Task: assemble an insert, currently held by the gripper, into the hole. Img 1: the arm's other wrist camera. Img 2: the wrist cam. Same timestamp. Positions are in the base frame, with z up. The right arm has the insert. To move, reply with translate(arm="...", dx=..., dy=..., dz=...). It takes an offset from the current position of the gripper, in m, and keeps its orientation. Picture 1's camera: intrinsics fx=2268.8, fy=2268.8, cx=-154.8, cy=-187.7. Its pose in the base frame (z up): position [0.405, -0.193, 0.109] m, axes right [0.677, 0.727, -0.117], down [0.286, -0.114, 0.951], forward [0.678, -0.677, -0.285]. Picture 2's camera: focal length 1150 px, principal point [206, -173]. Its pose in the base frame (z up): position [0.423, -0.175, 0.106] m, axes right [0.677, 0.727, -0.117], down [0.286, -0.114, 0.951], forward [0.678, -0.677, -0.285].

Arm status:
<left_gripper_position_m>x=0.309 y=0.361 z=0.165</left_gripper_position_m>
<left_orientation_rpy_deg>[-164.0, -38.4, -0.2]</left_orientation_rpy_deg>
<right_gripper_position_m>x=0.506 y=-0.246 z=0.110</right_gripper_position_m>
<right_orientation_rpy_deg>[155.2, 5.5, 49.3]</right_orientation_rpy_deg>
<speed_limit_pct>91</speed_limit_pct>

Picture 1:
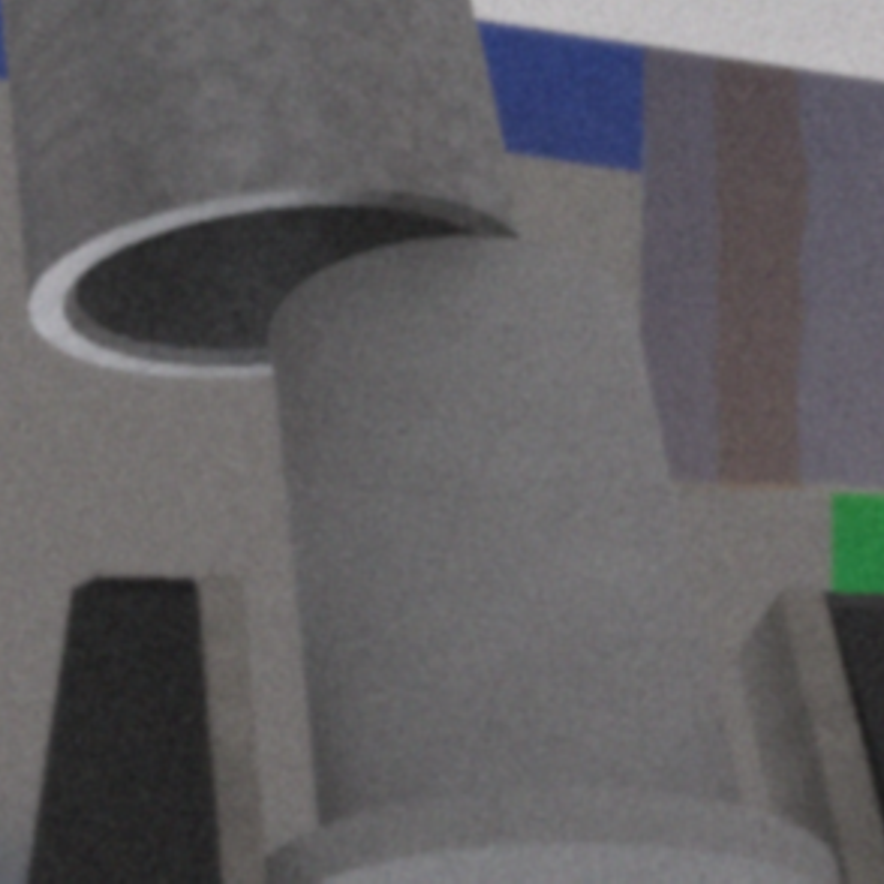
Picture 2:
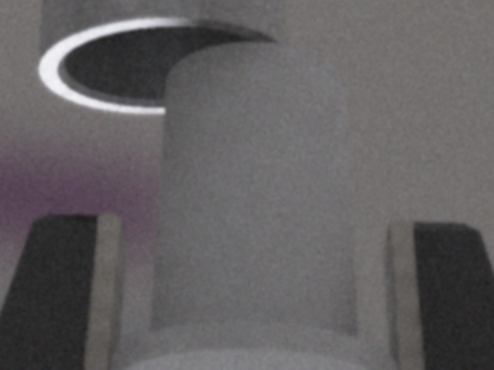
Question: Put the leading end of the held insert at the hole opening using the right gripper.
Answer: translate(arm="right", dx=-0.007, dy=-0.006, dz=-0.001)
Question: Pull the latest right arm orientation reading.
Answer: [155.2, 5.5, 49.3]
